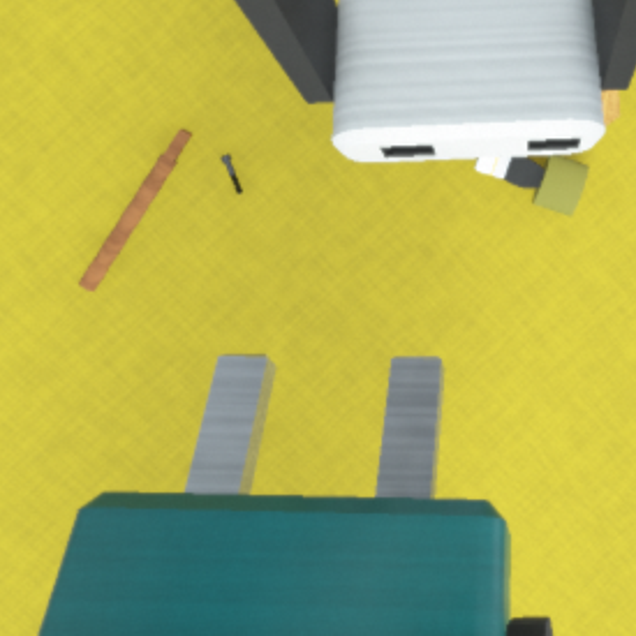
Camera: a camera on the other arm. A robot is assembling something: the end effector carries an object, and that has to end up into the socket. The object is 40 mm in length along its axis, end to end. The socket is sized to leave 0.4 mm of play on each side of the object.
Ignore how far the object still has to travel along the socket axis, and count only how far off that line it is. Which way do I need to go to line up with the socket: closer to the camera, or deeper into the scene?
Deeper into the scene.
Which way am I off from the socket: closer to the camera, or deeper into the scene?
Closer to the camera.
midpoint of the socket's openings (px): [481, 148]
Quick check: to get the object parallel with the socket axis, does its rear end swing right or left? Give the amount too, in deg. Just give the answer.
right, 6 degrees
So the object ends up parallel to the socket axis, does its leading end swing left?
yes
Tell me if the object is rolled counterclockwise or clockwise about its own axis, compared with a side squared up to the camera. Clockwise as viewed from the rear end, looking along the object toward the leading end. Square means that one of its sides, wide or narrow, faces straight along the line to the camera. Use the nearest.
counterclockwise
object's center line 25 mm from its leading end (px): [295, 592]
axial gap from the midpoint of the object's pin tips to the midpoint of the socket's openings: 0.0295 m
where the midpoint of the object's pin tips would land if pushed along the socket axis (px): [341, 139]
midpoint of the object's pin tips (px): [333, 358]
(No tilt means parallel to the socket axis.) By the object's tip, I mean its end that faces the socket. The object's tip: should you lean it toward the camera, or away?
toward
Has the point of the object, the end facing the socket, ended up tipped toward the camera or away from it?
Away from it
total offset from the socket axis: 0.0208 m
